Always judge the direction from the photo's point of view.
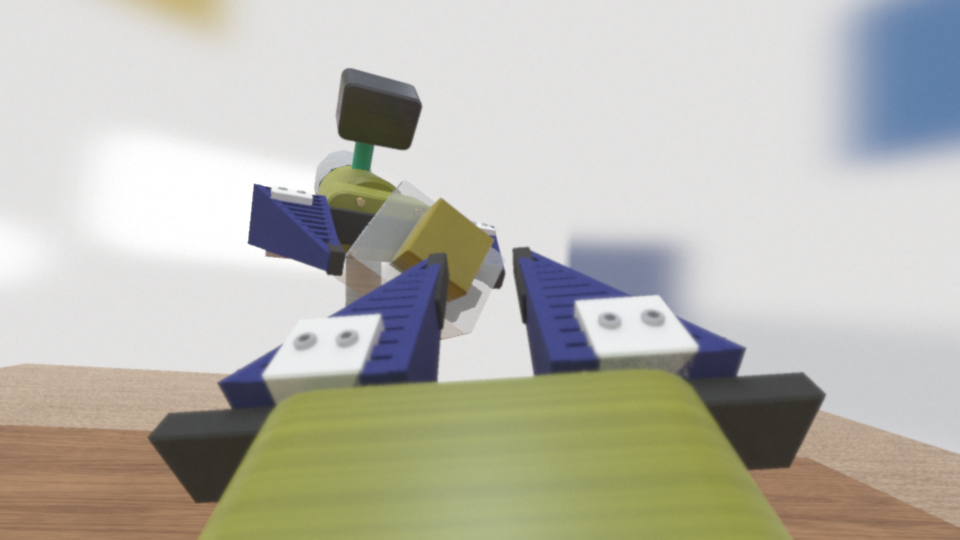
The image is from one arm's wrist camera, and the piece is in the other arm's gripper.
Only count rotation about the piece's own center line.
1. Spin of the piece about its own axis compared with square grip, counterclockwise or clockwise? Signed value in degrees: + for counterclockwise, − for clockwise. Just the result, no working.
-31
